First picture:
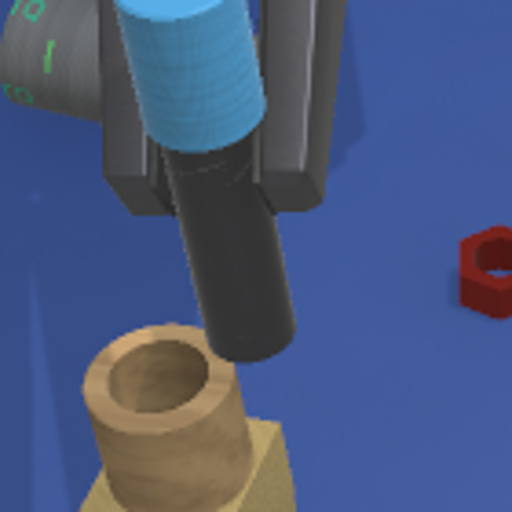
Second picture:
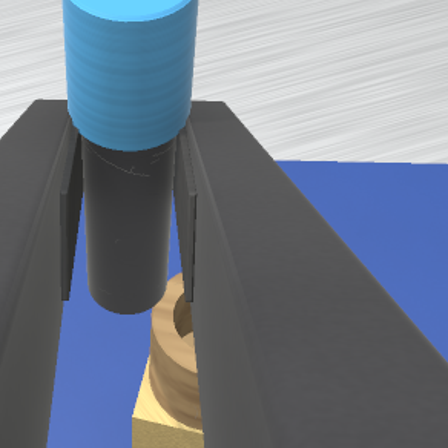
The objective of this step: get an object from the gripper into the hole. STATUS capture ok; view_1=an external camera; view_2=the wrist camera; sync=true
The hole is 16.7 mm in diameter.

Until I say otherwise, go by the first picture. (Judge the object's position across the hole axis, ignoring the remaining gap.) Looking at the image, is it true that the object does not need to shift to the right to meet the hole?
Yes

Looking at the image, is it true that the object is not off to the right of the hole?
No

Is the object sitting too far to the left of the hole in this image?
No

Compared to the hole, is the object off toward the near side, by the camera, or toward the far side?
Toward the near side, 5.7 mm.
